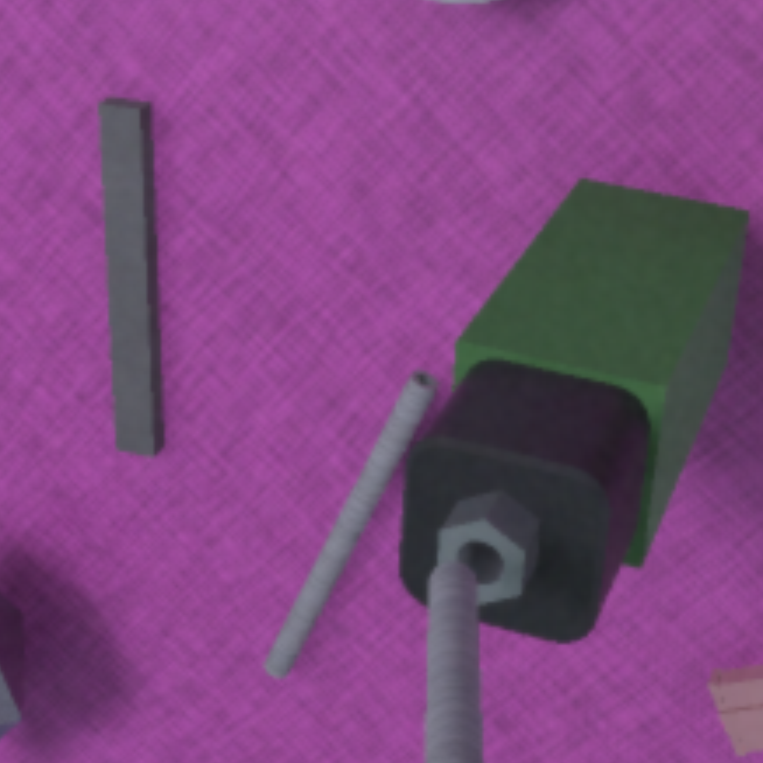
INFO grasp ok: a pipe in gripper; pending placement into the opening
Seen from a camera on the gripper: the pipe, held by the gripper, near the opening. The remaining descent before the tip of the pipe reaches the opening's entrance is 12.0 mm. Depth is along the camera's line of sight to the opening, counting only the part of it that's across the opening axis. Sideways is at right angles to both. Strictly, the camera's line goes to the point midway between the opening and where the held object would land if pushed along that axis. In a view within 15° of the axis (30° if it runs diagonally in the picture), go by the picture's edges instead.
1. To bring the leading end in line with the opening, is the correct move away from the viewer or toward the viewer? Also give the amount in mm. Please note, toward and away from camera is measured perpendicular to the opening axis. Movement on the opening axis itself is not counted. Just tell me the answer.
4 mm away

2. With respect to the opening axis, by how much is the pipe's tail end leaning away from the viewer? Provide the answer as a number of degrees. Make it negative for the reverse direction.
-15

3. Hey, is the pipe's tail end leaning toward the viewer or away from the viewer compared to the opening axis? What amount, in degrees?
15° toward

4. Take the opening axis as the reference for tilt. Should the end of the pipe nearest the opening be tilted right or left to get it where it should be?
right

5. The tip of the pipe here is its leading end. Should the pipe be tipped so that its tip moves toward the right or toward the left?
Its tip should move toward the right.

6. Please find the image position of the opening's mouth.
x=480, y=562

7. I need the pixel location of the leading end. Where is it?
x=453, y=583

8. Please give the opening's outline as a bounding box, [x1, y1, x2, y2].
[456, 541, 504, 584]

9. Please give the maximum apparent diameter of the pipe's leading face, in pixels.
48

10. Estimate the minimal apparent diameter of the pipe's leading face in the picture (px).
44

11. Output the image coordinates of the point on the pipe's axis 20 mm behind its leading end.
x=453, y=657

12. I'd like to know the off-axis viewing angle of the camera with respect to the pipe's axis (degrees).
27

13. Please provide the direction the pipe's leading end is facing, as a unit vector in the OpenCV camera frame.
[-0.02, -0.24, 0.97]

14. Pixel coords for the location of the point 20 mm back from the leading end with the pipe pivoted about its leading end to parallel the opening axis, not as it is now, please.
x=402, y=669

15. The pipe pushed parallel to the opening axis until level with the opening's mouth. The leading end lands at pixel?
x=479, y=538

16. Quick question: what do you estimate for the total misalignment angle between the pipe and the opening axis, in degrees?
21
